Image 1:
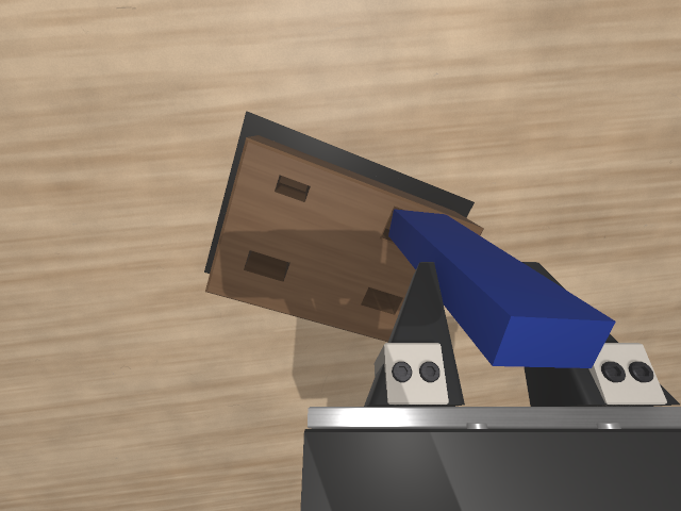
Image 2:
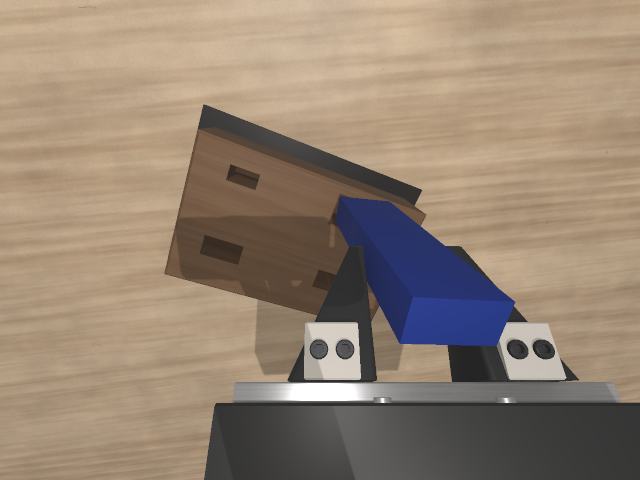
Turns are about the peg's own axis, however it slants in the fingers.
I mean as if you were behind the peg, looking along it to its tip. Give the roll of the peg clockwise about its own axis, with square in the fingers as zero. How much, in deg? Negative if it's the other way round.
8
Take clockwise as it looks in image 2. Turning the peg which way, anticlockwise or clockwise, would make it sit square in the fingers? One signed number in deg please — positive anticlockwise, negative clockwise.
8
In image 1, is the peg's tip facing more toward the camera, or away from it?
Away
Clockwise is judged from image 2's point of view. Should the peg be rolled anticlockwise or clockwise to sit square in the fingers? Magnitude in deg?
Anticlockwise, 8°
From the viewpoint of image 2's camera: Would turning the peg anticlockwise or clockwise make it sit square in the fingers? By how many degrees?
Anticlockwise, 8°
